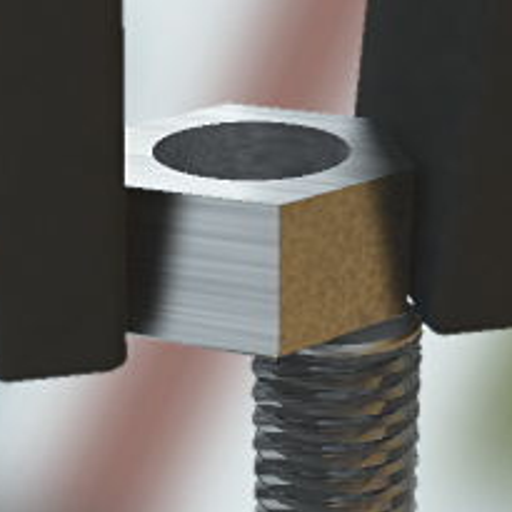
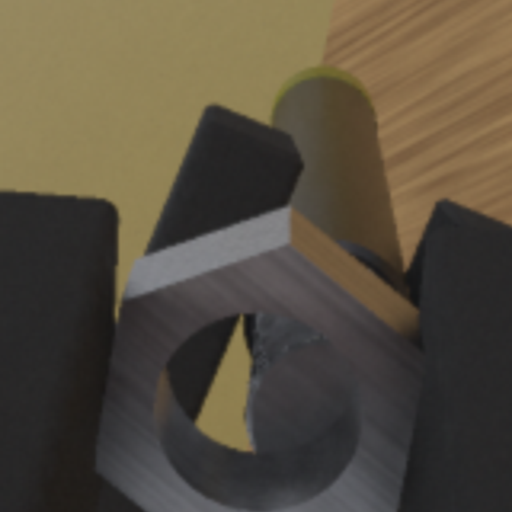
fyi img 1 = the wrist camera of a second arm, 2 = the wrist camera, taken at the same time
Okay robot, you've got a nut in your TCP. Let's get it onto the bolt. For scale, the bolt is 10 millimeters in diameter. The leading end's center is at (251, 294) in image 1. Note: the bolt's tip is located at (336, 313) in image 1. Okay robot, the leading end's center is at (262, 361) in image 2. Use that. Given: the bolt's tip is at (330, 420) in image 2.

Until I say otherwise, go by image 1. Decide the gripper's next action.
Move the nut 4.8 mm right and 2.0 mm closer to the camera. Then slide it straight on.
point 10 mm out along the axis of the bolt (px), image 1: (338, 137)
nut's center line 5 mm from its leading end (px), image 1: (251, 210)
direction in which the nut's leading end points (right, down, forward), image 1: [0.01, 0.87, 0.49]
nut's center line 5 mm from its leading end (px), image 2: (259, 391)
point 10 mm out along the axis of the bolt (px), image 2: (331, 482)
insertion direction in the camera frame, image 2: [0.08, -0.15, 0.99]
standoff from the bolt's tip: 0.4 mm
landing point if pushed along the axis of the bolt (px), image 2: (262, 359)
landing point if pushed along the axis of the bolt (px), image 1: (251, 301)
